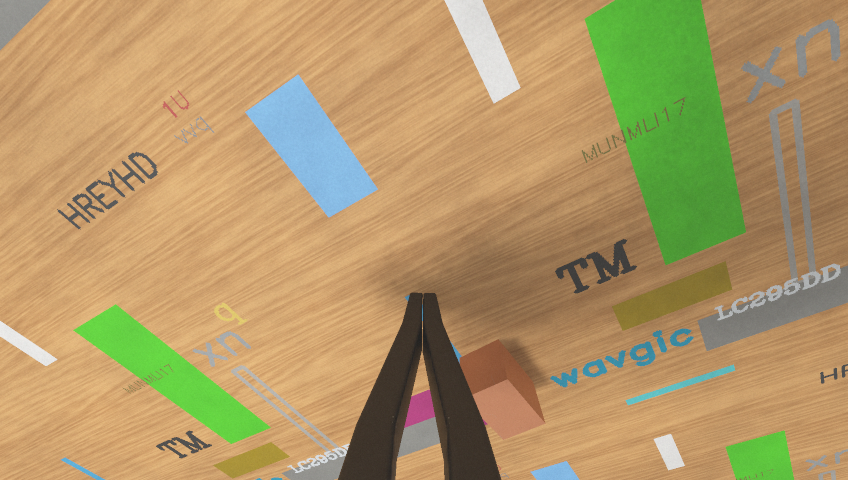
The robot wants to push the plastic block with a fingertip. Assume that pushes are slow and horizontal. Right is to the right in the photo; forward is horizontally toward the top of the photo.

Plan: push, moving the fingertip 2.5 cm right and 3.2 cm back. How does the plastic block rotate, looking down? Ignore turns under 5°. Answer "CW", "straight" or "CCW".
straight

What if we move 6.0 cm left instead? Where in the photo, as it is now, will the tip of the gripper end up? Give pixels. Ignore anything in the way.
(267, 307)

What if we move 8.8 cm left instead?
(192, 307)
